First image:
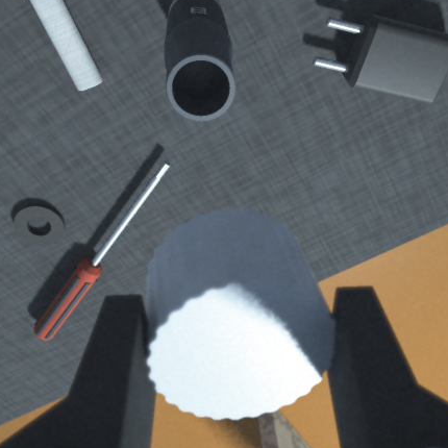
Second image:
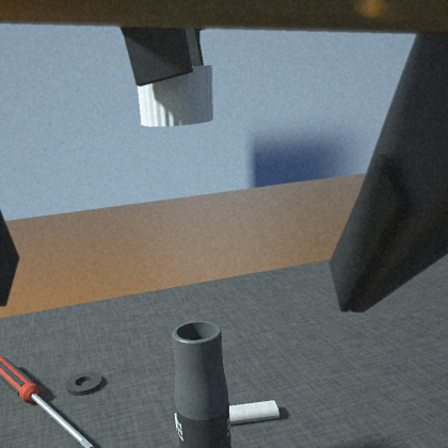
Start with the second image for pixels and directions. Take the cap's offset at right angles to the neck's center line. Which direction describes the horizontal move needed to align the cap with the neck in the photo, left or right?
Right

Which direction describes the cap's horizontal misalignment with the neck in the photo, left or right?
Left

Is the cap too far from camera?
No

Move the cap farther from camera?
Yes

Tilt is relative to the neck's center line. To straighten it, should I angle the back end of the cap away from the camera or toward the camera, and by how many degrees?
Away from the camera, 4.7 degrees
